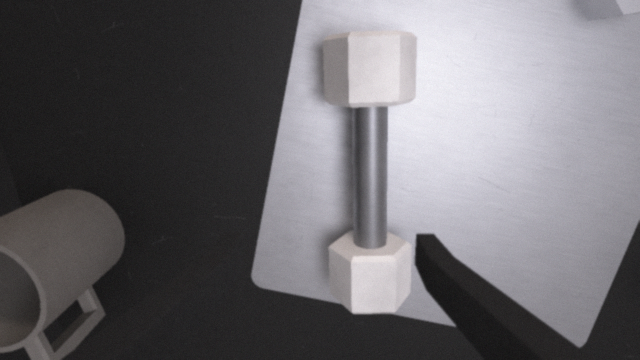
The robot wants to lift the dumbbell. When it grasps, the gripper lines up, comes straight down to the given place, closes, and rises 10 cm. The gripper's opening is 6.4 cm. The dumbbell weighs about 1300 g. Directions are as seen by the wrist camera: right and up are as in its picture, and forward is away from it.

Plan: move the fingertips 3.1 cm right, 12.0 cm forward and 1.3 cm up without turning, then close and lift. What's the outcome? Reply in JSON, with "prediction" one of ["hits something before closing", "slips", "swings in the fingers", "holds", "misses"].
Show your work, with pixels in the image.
Open fingertips: (323, 198) and (421, 198)
Their height above the table: 4.9 cm
Way in: clear.
Between the pads: nothing. They close 1.1 cm short of it.
Answer: {"prediction": "misses"}
